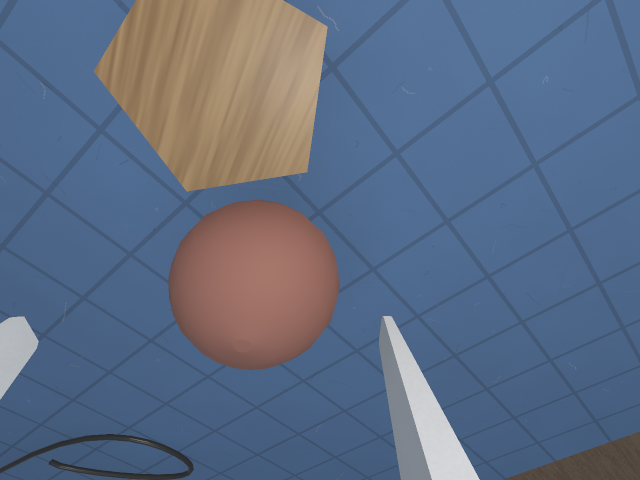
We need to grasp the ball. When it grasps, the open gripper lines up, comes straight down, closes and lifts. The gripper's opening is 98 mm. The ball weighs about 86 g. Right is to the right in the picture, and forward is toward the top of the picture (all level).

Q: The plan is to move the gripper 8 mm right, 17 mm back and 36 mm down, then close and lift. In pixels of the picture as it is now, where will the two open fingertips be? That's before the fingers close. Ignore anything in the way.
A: (132, 292) and (381, 292)

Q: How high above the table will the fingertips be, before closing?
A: 36 mm

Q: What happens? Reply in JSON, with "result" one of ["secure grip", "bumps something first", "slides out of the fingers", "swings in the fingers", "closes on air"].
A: {"result": "secure grip"}

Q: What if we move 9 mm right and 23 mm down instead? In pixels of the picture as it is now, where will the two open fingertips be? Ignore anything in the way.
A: (106, 278) and (396, 278)

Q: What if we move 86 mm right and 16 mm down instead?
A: (335, 290) and (637, 290)
